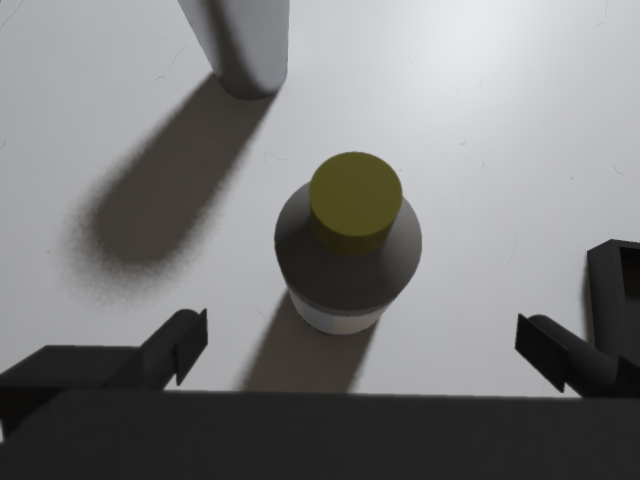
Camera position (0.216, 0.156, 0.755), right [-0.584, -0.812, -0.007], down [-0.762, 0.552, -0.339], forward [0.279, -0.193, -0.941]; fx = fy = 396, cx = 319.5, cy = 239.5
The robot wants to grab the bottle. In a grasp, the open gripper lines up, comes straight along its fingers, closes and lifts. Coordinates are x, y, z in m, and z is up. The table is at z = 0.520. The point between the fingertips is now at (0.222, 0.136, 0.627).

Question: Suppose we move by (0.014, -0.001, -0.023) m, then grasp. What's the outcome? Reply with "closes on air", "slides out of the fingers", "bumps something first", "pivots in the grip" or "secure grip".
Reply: slides out of the fingers

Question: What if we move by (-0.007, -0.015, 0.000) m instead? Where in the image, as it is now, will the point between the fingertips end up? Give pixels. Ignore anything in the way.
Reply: (410, 318)

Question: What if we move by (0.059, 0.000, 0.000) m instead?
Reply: (260, 193)
